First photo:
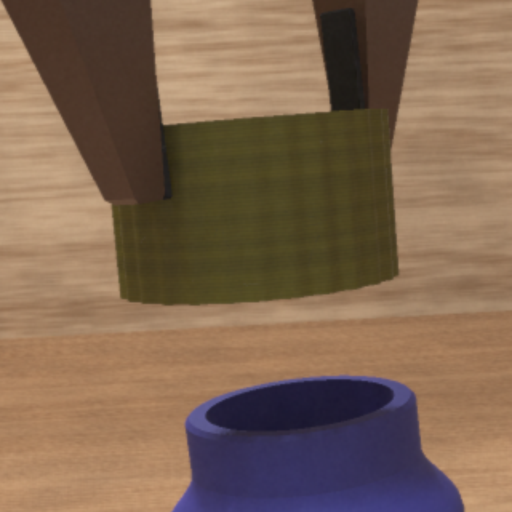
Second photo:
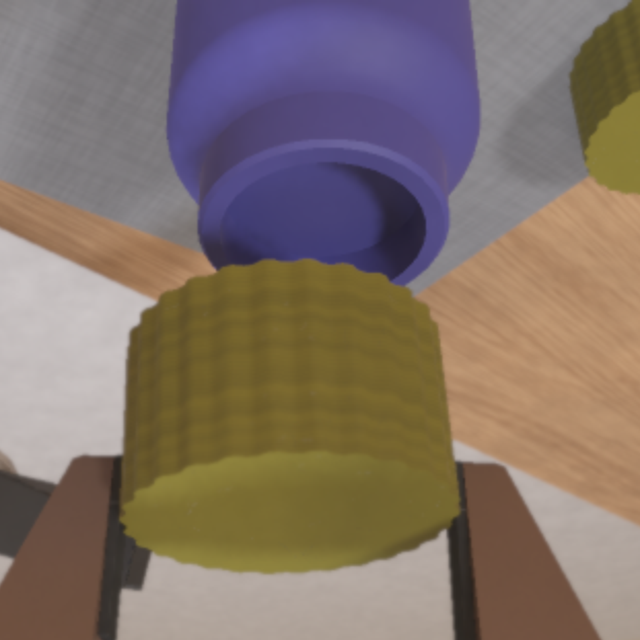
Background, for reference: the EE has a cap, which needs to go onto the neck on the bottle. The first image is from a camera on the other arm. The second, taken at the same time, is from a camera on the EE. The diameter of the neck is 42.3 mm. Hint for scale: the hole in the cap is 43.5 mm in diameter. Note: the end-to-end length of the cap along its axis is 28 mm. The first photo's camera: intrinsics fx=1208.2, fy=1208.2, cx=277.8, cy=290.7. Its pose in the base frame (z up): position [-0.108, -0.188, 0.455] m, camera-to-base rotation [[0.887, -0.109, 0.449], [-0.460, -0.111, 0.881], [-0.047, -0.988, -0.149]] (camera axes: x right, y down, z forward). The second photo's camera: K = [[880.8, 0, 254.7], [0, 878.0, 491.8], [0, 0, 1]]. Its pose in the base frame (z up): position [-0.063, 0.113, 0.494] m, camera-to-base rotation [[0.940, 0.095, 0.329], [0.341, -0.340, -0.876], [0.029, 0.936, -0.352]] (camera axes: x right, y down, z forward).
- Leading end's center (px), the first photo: (259, 283)
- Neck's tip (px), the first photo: (299, 403)
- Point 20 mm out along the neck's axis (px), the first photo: (286, 295)
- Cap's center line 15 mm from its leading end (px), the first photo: (252, 197)
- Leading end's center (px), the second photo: (282, 356)
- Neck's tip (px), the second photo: (322, 238)
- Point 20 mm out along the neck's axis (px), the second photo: (322, 338)
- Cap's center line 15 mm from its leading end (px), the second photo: (286, 441)
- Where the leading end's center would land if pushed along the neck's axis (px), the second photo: (284, 237)
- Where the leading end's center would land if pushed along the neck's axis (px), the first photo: (275, 412)
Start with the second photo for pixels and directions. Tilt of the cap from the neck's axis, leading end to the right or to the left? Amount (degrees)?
3 deg left
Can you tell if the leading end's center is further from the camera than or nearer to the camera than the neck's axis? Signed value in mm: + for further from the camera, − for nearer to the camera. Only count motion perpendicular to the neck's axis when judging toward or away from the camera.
-0.3
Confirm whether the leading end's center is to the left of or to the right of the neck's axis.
Left
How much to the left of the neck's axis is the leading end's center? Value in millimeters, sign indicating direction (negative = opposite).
6.4
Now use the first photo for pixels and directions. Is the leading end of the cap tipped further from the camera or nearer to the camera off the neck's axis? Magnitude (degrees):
2 deg nearer
